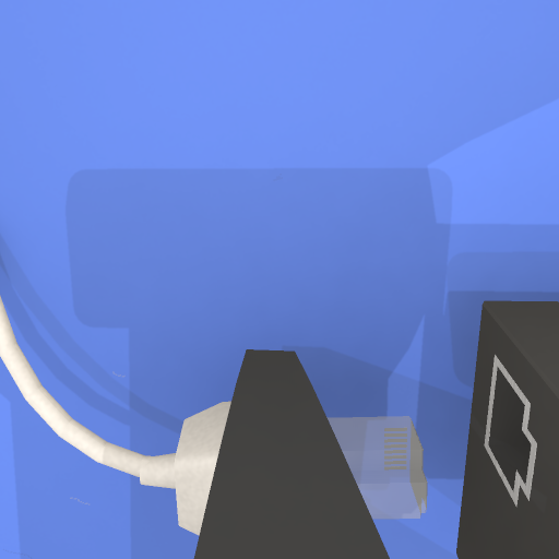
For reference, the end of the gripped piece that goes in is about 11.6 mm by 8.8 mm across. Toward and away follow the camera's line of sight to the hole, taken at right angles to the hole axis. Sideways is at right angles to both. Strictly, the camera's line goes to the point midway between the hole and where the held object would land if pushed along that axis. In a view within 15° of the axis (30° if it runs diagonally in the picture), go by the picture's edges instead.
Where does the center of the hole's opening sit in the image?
[505, 426]
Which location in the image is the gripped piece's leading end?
[416, 465]
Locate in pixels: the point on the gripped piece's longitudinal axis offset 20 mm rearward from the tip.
[282, 468]
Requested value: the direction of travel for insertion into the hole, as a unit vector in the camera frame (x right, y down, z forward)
[1.00, 0.01, -0.02]
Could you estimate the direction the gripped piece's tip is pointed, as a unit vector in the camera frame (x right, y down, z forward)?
[1.00, -0.03, -0.02]
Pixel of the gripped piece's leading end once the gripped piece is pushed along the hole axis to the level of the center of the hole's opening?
[470, 466]
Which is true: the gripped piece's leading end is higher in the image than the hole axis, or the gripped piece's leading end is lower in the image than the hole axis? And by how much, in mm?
lower, 5 mm
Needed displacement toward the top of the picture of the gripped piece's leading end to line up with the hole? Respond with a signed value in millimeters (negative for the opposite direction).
5
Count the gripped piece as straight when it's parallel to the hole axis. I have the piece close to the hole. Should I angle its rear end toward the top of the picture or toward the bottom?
Top
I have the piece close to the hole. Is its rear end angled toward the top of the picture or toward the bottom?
Bottom
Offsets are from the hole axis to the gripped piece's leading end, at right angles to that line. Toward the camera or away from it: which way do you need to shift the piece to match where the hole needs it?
Toward
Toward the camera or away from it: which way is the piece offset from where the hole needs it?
Away
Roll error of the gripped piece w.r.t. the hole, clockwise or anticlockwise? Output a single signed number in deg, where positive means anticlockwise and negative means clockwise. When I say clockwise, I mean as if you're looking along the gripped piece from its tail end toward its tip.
1
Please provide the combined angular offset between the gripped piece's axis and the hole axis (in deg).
2°
